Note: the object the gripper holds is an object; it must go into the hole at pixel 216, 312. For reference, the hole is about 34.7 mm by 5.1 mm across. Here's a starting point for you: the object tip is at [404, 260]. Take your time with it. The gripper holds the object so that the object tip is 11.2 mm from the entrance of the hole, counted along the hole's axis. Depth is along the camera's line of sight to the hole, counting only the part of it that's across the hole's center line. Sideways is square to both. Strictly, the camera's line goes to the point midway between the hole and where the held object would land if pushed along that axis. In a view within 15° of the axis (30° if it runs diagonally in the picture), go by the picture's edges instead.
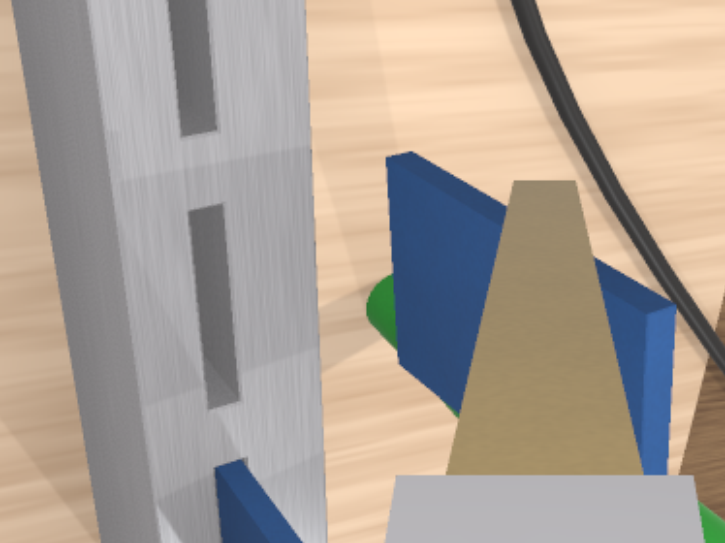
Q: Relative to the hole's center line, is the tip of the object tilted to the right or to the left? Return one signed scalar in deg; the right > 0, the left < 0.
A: -4

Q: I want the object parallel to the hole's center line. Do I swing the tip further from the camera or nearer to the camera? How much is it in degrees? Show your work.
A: Tip at [404, 260]
50 mm back along its center line: [603, 400]
If it were straight, that would be at [595, 435]
The difference has a component of 17.9 px nearer to the camera
At about 5.15 px/mm, that's 17.9 / 5.15 = 3.5 mm
Its tail end leans asin(3.5 / 50) = 4° that way, so its tip points further from the camera
Answer: 4° nearer
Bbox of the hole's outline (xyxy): [190, 205, 240, 411]
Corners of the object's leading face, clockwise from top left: [384, 156], [411, 150], [421, 355], [397, 363]
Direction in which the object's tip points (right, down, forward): [-0.57, -0.41, 0.72]
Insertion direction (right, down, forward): [-0.55, -0.49, 0.67]
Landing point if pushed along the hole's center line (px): [369, 229]
